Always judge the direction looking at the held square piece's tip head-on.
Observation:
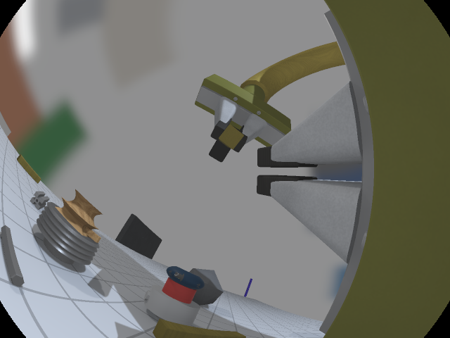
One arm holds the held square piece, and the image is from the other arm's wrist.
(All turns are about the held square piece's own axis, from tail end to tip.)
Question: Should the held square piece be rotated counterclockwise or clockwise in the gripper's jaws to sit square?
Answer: counterclockwise
